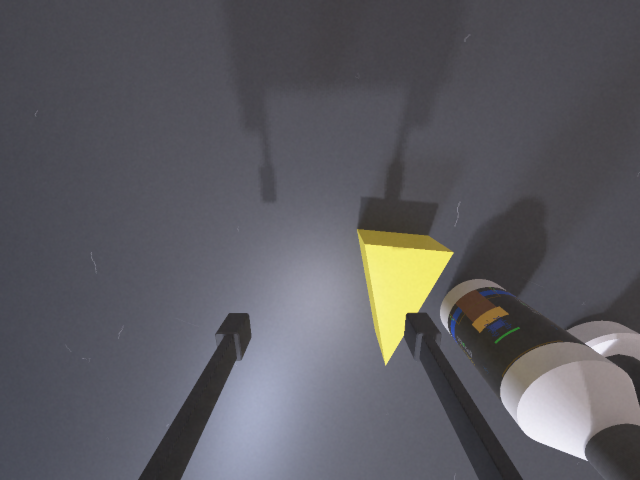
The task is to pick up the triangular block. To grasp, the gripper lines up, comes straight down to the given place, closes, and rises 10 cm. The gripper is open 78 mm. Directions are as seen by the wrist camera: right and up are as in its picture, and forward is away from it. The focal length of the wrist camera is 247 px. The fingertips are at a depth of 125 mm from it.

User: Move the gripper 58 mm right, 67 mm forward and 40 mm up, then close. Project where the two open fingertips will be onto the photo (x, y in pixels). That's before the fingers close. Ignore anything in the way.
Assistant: (348, 244) and (449, 243)

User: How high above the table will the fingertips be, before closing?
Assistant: 14 mm

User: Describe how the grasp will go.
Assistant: It's held firmly, and lifts cleanly.

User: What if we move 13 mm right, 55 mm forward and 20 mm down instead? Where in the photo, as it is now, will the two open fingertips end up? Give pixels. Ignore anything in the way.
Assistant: (289, 327) and (396, 326)

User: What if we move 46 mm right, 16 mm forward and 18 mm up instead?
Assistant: (338, 283) and (475, 283)

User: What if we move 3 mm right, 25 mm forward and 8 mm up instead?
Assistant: (267, 298) and (395, 297)

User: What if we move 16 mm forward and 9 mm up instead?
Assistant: (258, 300) and (394, 300)
